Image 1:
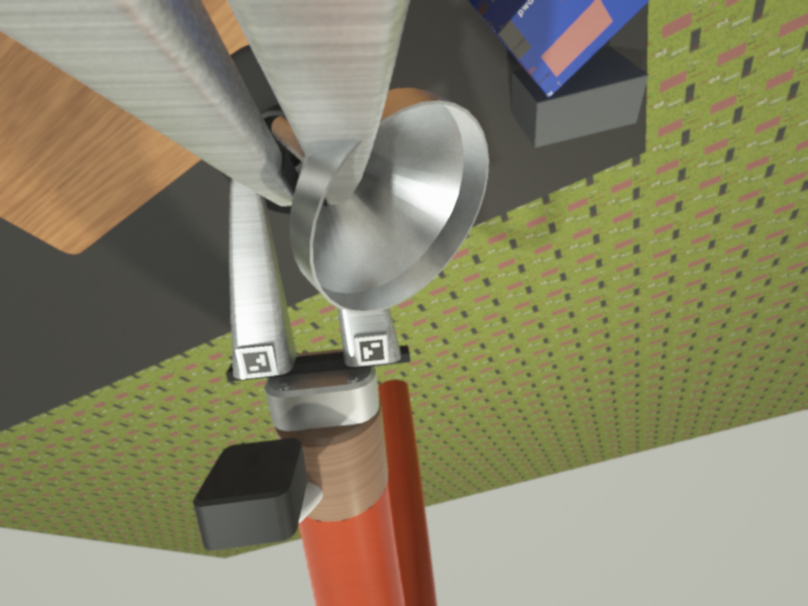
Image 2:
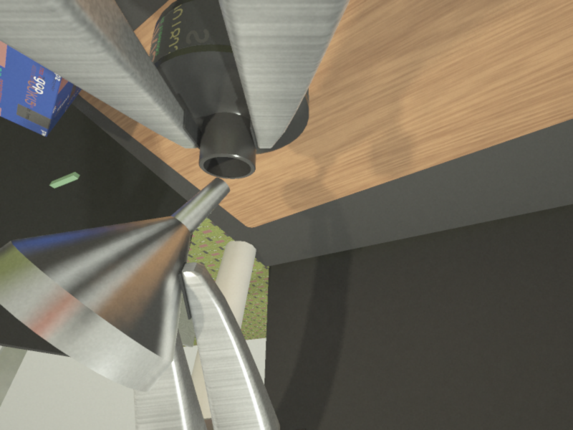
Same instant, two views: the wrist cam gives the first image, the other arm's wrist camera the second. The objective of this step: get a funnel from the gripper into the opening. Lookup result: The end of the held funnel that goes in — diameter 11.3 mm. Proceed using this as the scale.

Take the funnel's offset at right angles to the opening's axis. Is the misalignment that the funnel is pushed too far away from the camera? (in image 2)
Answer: Yes
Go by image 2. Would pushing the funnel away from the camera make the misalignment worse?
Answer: Yes
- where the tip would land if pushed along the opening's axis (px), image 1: (284, 126)
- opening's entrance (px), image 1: (279, 144)
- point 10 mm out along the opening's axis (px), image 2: (226, 189)
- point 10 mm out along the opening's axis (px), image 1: (275, 147)
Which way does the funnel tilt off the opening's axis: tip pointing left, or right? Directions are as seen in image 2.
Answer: right
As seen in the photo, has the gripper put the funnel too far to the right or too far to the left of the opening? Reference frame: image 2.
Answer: It has put it too far to the left.
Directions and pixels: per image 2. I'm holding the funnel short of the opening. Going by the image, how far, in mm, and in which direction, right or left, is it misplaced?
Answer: 2 mm, left
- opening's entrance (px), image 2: (227, 168)
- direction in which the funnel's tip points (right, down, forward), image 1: [-0.64, -0.58, 0.51]
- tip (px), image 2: (222, 185)
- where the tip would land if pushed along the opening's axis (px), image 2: (223, 173)
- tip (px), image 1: (282, 128)
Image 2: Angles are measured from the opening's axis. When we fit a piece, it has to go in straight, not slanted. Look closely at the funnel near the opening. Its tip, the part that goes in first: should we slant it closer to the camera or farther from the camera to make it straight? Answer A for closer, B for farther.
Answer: A
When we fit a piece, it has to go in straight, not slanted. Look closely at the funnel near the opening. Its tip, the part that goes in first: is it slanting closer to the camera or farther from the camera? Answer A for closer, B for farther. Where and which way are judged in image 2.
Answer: B
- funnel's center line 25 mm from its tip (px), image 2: (183, 223)
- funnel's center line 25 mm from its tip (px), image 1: (316, 153)
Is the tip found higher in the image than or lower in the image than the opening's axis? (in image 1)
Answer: higher
